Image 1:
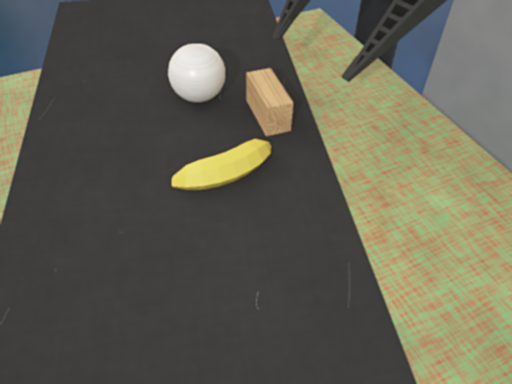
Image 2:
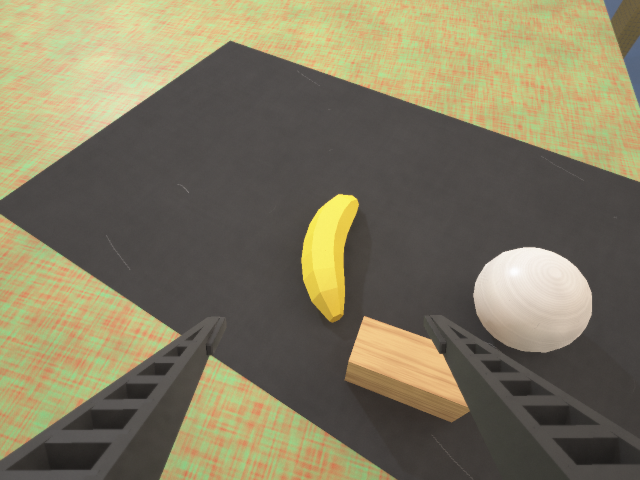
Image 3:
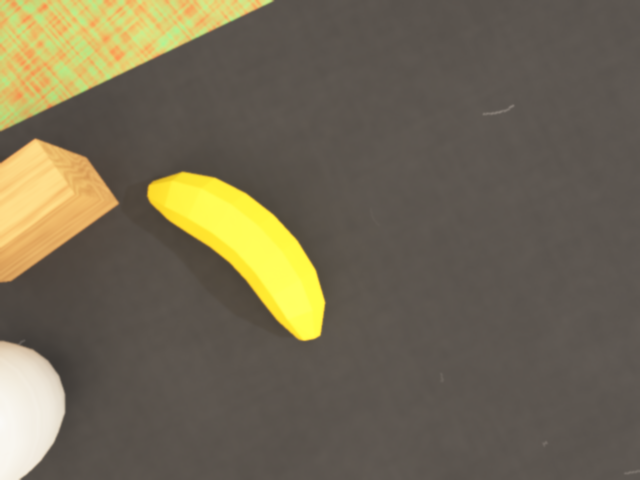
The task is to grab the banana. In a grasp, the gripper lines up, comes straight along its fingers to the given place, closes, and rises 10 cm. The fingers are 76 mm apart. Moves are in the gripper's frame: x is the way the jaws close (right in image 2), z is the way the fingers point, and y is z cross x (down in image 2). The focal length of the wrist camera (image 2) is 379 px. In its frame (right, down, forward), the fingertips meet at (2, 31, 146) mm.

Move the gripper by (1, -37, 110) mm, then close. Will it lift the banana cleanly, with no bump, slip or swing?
No

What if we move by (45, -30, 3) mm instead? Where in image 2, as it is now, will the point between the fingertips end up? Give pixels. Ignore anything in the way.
(445, 242)

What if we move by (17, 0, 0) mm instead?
(369, 320)
